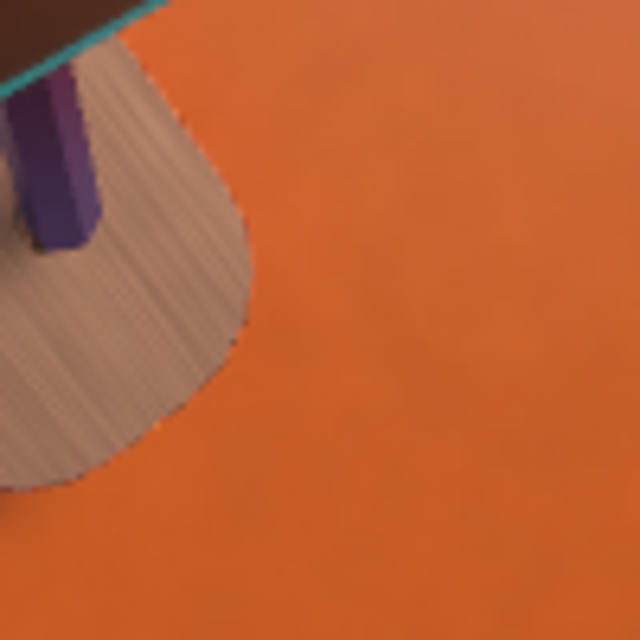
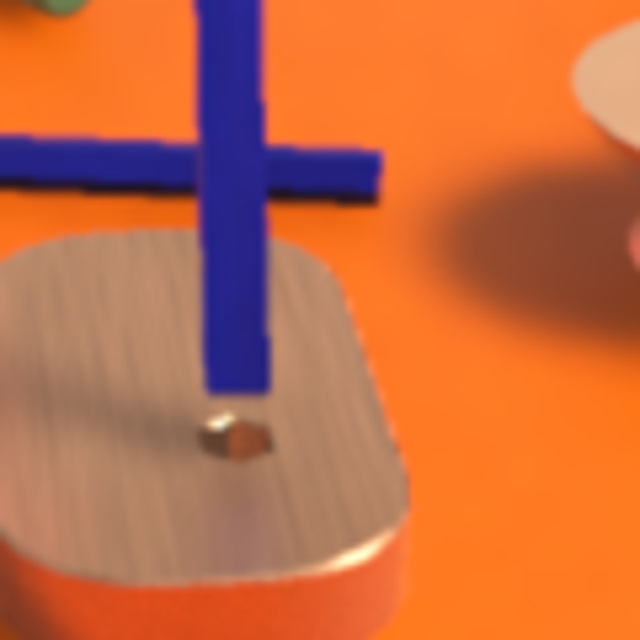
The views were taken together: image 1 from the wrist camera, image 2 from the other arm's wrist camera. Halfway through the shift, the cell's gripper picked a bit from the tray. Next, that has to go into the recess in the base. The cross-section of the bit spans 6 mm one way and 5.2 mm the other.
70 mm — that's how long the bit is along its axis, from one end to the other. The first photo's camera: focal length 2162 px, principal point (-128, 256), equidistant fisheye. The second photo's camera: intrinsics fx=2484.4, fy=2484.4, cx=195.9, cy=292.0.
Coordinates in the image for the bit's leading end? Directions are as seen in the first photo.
(63, 218)
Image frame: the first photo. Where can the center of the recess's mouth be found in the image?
(53, 214)
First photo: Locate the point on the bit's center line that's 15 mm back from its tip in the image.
(45, 149)
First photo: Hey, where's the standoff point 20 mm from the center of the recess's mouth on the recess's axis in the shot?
(109, 236)
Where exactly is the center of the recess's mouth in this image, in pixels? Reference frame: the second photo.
(236, 440)
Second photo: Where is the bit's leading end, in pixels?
(236, 396)
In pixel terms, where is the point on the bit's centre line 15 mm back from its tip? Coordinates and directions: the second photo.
(232, 203)
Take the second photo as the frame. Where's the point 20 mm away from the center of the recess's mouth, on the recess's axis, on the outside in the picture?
(240, 212)
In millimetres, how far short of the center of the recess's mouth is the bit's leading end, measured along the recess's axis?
4 mm
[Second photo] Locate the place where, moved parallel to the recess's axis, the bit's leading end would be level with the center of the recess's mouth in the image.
(236, 439)
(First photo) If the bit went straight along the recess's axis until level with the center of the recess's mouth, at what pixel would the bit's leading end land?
(53, 214)
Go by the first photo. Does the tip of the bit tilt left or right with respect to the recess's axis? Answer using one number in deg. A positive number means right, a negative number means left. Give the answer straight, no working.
15.2
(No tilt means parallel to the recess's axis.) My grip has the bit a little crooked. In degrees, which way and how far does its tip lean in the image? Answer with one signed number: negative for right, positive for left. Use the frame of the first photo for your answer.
-15.2°
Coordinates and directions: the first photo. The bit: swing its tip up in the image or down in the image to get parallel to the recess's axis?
Up
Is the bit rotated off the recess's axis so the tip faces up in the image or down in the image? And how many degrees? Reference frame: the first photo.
22.9° down
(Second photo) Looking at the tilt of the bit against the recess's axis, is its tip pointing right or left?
Right
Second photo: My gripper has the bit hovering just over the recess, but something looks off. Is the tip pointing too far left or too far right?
Too far right.
